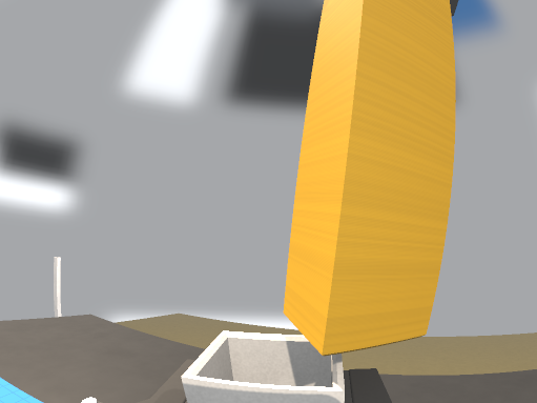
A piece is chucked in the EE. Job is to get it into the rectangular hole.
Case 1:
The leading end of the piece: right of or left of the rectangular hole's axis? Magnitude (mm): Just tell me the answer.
20.1 mm right

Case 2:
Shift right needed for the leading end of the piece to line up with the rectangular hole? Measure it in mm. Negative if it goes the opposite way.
-20.1

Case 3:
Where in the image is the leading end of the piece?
(354, 328)

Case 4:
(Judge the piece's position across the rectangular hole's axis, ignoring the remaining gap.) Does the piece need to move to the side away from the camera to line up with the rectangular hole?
No

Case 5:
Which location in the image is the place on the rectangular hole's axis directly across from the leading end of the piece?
(268, 336)

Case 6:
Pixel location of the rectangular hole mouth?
(270, 356)

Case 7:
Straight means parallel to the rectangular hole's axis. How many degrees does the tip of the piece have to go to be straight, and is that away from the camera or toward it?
2°, toward the camera

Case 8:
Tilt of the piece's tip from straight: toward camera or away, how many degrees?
Away, 2°

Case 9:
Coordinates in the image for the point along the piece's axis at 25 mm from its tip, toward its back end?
(369, 225)

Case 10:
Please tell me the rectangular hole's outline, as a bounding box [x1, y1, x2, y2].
[194, 334, 333, 384]

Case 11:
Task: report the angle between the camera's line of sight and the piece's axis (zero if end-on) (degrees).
67

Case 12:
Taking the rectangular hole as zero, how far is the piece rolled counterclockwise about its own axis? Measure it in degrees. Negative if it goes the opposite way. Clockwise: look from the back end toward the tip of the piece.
29

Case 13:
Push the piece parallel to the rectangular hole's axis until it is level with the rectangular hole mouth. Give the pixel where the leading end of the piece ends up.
(353, 347)

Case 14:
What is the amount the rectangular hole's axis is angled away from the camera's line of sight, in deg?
62

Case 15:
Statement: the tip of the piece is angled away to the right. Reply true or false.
false

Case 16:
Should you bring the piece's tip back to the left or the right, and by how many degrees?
The right, 7°
